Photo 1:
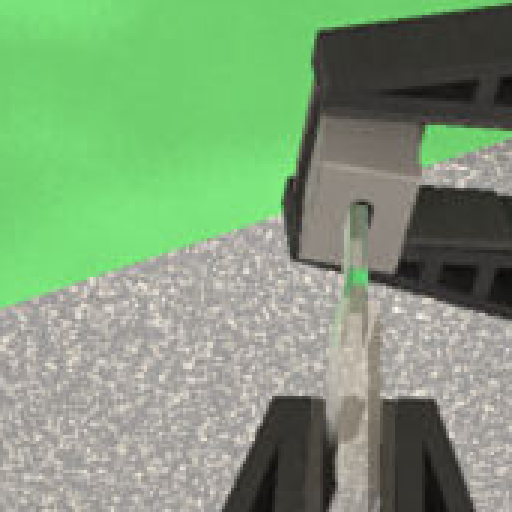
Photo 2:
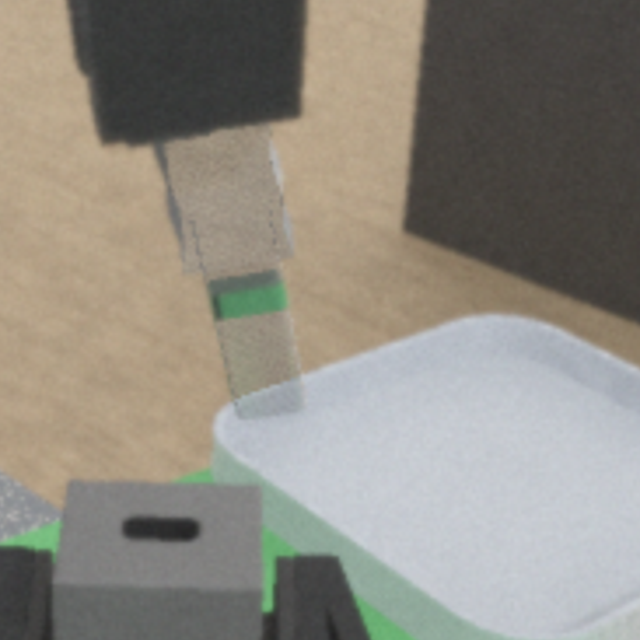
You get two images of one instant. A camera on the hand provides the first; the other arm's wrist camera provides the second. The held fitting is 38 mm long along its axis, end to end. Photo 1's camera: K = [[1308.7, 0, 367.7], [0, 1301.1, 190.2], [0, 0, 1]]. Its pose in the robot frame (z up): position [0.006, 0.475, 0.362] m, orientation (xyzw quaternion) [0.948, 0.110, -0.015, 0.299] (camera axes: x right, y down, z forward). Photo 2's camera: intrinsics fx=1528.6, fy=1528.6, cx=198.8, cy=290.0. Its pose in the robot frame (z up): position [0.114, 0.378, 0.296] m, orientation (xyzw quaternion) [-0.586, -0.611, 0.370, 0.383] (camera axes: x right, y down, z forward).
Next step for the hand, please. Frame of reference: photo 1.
Tilt the held fitting's rear end 12.2° toward the viewer, pivoting on its tip. Move the held fitting 8.6 mm away from the viewer. Then push it straight in.

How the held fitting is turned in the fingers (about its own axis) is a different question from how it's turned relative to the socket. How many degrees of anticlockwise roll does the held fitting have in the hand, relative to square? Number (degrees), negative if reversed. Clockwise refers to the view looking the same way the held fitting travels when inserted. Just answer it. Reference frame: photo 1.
-11.0
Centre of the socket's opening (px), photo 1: (359, 220)
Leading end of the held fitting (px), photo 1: (356, 219)
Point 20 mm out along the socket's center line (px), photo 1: (356, 325)
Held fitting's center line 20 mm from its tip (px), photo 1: (354, 359)
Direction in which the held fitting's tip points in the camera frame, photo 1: [0.00, -0.75, 0.66]
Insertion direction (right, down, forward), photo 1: [0.01, -0.59, 0.80]
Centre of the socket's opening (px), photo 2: (161, 528)
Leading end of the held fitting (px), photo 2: (271, 407)
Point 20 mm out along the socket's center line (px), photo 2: (162, 317)
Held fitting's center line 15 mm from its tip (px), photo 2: (237, 246)
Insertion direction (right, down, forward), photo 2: [-0.02, 0.86, 0.51]
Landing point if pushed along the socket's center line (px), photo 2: (266, 516)
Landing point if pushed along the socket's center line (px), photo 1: (357, 166)

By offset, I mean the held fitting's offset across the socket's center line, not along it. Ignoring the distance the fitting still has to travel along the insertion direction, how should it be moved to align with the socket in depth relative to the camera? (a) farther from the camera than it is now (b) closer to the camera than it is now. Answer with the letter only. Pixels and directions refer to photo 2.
b

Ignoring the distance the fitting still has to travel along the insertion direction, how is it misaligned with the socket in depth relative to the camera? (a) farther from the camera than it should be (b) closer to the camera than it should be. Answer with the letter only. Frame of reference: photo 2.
a
